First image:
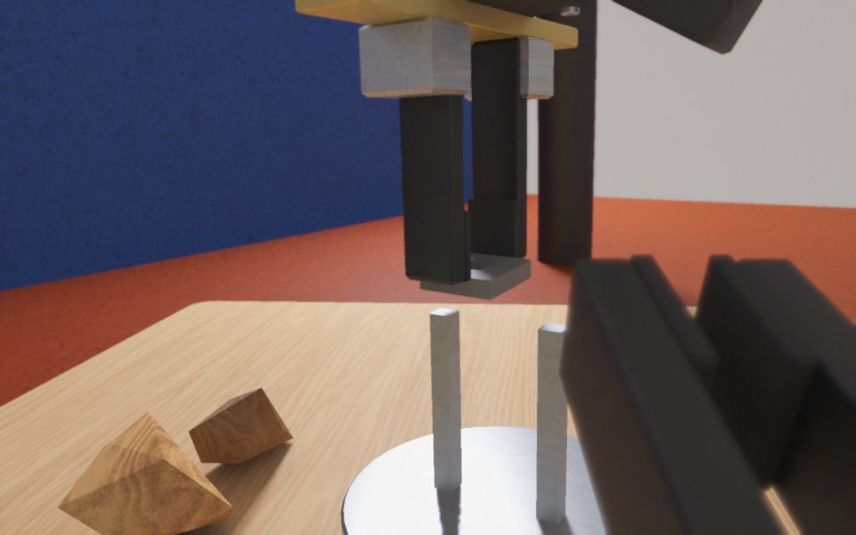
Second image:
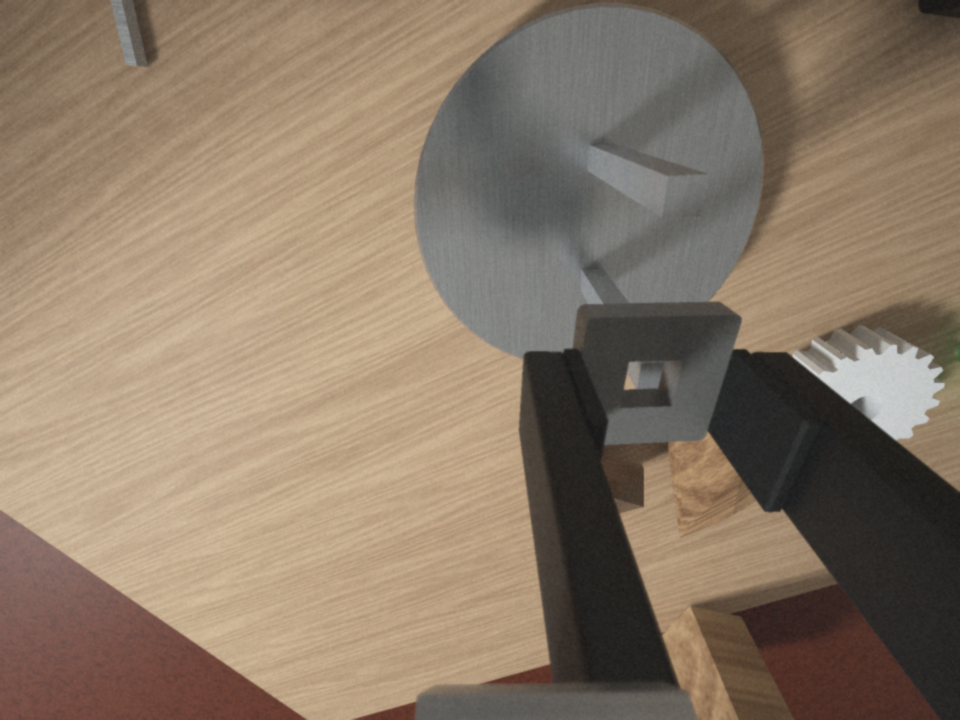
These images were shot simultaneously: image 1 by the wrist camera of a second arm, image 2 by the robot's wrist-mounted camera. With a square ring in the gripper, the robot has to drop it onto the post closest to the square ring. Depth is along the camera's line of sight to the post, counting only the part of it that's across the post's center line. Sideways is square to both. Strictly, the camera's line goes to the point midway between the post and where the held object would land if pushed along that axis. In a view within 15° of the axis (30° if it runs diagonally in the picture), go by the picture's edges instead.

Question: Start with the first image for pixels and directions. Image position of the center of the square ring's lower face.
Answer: (476, 283)

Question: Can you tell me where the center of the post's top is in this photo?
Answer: (444, 312)

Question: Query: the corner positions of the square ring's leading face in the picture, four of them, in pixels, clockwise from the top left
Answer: (418, 289), (463, 269), (532, 277), (491, 300)

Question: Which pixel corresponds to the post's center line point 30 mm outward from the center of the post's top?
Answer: (442, 208)

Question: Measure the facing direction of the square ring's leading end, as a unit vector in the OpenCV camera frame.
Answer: [0.05, 0.96, 0.26]

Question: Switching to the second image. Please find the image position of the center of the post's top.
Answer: (655, 376)

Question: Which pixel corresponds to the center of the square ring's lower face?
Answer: (638, 367)

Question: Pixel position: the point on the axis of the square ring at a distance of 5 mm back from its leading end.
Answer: (649, 383)

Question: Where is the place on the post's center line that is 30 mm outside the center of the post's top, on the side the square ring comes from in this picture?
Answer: (730, 492)

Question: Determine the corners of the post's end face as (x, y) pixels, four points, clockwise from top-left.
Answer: (640, 363), (674, 361), (669, 389), (636, 391)

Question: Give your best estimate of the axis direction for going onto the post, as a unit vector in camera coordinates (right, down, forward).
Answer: [-0.02, -0.49, 0.87]

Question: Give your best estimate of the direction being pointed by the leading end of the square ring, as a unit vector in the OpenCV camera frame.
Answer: [-0.08, -0.49, 0.87]

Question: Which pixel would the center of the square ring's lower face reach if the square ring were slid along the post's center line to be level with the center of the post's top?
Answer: (625, 346)

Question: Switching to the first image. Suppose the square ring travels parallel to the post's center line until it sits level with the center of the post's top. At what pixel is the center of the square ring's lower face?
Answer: (476, 309)

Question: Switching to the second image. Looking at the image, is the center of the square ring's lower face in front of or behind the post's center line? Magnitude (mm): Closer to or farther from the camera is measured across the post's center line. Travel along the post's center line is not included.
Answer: in front, 9.4 mm

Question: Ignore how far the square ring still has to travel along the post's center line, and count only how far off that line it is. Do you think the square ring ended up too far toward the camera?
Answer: Yes

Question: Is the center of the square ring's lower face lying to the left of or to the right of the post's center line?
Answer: left

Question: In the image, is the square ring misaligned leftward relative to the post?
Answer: Yes

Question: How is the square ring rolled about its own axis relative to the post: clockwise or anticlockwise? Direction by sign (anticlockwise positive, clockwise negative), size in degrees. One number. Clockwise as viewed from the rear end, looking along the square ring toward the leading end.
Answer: -3

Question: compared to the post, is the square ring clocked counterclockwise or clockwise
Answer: clockwise

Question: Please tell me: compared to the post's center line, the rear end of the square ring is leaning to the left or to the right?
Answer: right

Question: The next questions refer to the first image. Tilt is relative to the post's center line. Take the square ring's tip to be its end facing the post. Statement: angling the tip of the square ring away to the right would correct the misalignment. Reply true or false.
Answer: false

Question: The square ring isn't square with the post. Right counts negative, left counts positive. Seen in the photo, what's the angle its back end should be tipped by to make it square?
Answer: -2°
